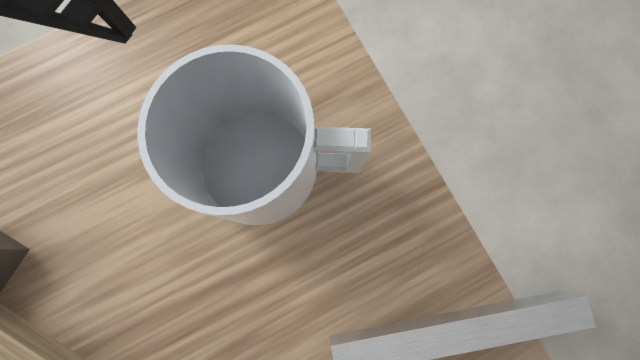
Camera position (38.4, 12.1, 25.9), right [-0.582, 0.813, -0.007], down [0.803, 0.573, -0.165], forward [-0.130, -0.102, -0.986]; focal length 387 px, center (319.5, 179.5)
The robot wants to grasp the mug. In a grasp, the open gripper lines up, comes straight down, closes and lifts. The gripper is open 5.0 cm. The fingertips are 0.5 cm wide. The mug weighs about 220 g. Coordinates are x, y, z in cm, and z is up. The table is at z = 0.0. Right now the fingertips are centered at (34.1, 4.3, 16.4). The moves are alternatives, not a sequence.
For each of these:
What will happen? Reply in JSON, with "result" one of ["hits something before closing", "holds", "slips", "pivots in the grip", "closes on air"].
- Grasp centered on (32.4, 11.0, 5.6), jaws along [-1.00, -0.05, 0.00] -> {"result": "slips"}
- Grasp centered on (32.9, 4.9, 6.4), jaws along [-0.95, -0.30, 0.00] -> {"result": "holds"}
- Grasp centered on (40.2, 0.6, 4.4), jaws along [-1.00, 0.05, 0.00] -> {"result": "closes on air"}
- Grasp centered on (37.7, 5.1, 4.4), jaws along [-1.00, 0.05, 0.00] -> {"result": "hits something before closing"}
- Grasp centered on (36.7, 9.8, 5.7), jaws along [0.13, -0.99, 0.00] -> {"result": "holds"}
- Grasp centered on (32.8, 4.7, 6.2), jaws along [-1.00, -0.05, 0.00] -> {"result": "holds"}
